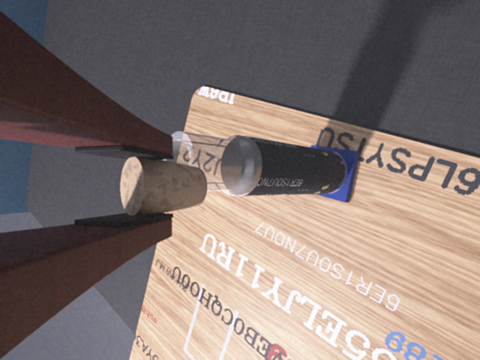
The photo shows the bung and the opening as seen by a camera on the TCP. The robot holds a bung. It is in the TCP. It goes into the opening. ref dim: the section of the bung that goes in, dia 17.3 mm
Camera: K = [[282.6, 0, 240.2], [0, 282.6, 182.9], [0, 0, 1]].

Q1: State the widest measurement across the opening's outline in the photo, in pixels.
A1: 43
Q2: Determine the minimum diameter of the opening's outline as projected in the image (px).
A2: 23
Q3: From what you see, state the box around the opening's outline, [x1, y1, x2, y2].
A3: [166, 139, 189, 183]
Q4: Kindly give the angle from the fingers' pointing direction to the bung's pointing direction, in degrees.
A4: 30
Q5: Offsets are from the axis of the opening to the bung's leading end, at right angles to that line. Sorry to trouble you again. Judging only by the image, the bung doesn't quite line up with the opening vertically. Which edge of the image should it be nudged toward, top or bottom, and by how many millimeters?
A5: Top, 9.4 mm
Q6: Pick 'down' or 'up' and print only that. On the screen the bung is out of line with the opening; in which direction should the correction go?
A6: up
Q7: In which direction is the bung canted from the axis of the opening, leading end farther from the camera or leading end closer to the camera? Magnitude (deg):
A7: 0°
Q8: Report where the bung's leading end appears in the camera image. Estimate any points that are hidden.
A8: (195, 186)
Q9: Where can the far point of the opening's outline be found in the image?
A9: (166, 161)
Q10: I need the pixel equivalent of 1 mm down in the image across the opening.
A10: 2.5
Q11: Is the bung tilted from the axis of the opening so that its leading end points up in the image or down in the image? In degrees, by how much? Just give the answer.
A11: 0°
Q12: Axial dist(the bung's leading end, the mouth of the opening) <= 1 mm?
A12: Yes
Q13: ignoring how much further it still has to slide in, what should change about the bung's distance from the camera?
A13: make it farther
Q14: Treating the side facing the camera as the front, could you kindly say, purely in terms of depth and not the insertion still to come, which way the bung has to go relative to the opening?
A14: Toward the back
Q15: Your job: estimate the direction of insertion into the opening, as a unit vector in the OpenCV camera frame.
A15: [0.73, 0.01, 0.69]
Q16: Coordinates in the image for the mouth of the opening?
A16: (177, 161)
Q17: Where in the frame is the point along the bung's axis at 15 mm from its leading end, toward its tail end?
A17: (157, 186)
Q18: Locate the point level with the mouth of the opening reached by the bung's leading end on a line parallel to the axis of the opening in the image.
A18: (196, 186)
